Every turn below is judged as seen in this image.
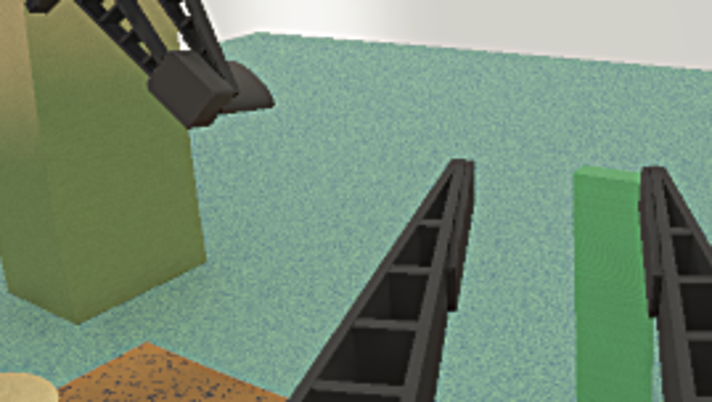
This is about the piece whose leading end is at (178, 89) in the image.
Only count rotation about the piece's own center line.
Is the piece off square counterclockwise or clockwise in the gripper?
counterclockwise
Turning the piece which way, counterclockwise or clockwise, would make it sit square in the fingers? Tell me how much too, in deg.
clockwise, 11°
